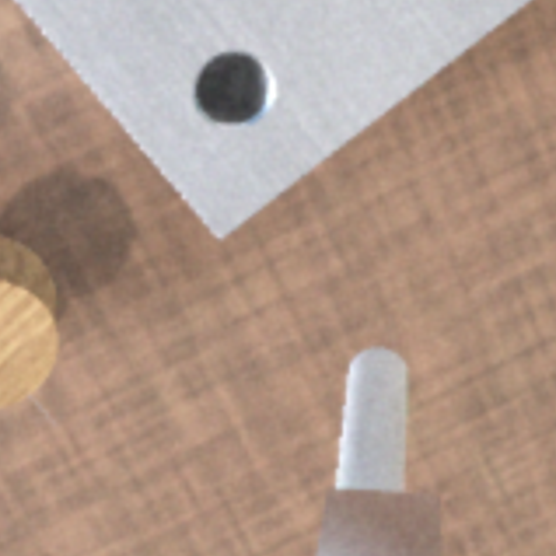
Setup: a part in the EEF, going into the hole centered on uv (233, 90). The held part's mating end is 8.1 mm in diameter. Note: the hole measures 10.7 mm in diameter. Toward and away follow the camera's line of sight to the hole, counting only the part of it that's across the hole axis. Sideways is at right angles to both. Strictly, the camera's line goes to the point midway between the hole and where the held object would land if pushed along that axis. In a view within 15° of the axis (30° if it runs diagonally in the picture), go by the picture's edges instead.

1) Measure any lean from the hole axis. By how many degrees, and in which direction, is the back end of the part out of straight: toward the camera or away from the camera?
10°, toward the camera

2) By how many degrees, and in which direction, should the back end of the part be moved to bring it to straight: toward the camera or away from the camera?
10°, away from the camera

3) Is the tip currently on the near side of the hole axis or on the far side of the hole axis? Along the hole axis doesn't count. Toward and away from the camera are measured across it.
Far side

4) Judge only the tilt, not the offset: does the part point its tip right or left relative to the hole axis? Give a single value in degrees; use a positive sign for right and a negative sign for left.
14

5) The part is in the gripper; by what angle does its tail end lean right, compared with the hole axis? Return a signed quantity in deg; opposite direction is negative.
-14

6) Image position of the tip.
[378, 371]

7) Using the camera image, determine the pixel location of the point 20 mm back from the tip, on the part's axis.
[373, 441]

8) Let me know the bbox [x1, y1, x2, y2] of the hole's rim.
[196, 54, 270, 126]

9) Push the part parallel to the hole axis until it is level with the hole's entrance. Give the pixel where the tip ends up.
[334, 297]

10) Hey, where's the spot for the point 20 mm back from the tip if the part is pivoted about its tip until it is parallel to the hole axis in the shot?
[421, 444]
